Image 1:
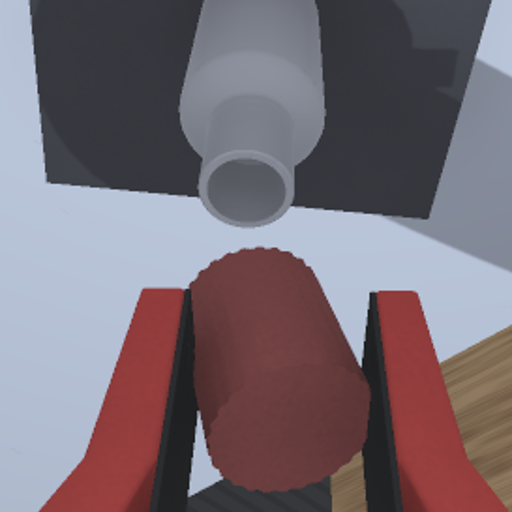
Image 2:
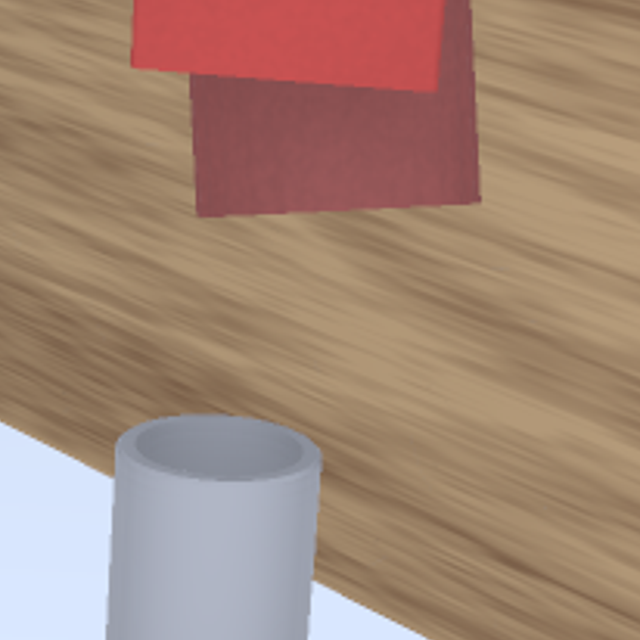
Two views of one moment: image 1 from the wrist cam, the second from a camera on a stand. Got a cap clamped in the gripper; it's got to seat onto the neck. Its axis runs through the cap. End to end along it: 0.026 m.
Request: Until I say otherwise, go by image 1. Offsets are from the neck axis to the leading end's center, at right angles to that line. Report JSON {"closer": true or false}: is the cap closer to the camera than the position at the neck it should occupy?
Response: {"closer": false}
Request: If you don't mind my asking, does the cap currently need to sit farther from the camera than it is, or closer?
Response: closer
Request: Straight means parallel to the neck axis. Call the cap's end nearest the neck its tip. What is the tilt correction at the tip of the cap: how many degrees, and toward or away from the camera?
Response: 8° toward the camera
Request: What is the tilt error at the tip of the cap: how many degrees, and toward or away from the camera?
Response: 8° away from the camera
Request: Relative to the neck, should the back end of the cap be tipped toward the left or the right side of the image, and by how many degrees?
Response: Toward the left side, 13 degrees
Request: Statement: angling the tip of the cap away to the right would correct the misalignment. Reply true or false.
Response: true
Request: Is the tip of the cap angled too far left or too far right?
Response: Too far left
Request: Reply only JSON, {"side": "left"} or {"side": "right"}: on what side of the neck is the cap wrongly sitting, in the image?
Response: {"side": "right"}
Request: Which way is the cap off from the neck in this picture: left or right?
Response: right
